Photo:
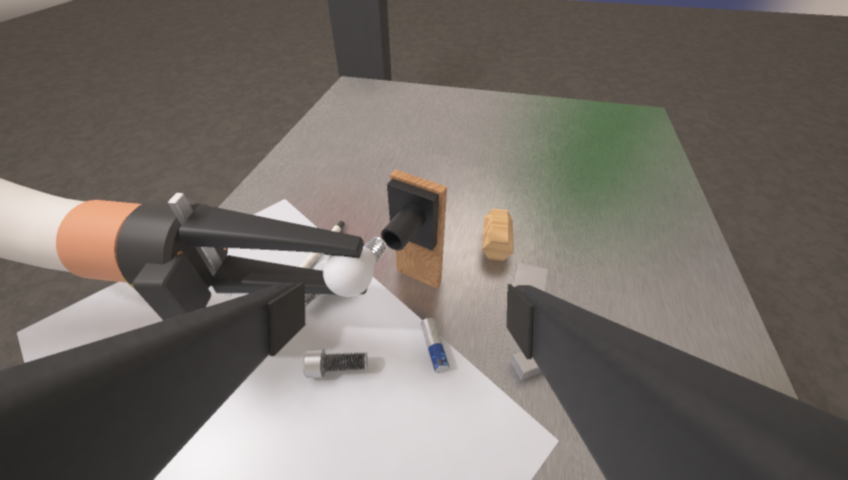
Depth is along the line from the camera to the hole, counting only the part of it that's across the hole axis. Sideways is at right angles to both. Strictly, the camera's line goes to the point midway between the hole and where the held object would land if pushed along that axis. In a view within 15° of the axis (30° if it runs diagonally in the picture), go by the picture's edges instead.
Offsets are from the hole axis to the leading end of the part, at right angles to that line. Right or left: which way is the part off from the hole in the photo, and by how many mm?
Left, 5.2 mm
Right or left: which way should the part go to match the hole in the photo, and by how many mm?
Right, 5.2 mm
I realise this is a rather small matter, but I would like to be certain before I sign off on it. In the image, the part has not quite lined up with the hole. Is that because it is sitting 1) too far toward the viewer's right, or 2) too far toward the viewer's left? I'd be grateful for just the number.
2
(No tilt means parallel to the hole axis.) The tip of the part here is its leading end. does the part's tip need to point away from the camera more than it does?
no
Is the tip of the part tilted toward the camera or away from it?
away
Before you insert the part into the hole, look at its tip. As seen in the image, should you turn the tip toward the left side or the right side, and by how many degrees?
The left side, 6 degrees
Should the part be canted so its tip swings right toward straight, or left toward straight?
Left
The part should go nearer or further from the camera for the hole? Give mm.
Nearer, 3.1 mm.
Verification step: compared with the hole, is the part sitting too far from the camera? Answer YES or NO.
YES
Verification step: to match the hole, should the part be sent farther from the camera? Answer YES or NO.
NO
